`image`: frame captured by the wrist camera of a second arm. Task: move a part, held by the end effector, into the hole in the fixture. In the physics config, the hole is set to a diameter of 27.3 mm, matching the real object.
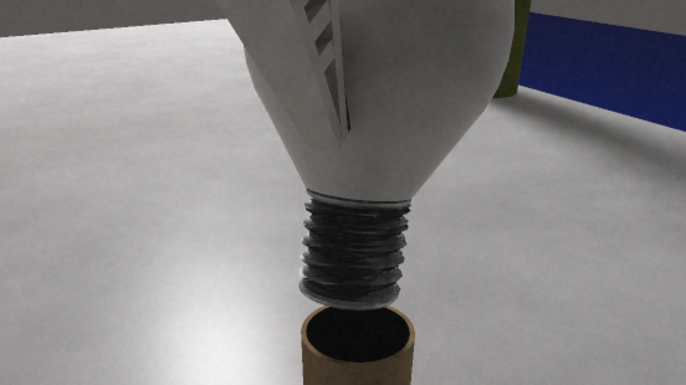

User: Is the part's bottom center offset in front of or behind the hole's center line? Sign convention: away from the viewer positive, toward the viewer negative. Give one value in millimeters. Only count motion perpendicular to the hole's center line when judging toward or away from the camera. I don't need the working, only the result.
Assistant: -0.2
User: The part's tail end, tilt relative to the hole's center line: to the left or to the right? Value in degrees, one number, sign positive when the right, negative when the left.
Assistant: +5
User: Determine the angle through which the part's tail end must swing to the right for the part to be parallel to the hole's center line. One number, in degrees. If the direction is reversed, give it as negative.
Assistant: -5
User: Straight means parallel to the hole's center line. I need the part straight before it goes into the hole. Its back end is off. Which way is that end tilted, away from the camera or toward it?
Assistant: Away from the camera.
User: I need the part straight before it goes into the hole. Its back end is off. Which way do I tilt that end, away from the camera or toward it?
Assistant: Toward the camera.
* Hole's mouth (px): (357, 330)
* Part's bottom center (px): (348, 292)
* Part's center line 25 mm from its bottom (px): (358, 193)
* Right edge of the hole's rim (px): (409, 331)
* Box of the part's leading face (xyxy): [301, 277, 394, 310]
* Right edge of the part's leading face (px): (394, 297)
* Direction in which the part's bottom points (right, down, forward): [-0.09, 0.92, 0.37]
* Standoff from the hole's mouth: 11.7 mm
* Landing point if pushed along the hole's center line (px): (347, 330)
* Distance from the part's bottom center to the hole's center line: 2.6 mm
